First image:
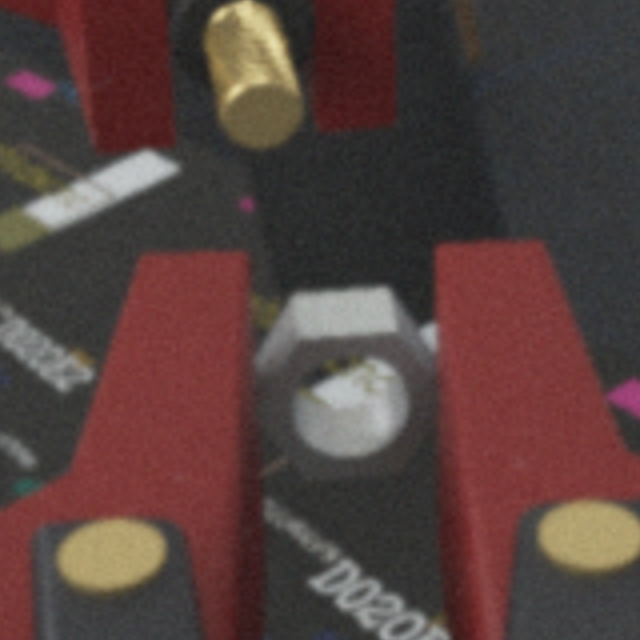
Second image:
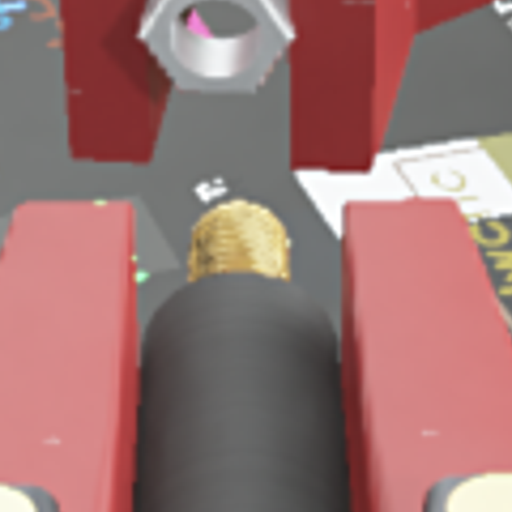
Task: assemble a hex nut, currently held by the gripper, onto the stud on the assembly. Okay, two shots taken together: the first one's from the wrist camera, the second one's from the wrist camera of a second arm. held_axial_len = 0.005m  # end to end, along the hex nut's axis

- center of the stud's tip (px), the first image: x=262, y=115
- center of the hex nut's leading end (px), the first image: x=342, y=359
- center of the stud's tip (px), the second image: x=238, y=243
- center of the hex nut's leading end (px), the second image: x=215, y=38
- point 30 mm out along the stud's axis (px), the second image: x=235, y=27
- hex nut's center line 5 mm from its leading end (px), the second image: x=220, y=2
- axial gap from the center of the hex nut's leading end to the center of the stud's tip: 28.1 mm
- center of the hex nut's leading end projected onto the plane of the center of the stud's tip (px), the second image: x=215, y=242
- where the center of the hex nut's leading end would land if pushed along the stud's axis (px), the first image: x=282, y=111
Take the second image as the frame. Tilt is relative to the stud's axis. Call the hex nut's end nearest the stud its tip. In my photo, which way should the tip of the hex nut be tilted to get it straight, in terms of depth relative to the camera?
Toward the camera
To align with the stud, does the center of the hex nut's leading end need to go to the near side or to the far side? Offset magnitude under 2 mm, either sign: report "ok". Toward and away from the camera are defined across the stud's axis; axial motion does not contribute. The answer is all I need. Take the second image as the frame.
ok
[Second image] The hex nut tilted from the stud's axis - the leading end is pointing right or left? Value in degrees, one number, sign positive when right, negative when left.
-3
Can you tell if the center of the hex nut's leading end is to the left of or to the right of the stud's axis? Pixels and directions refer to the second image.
left
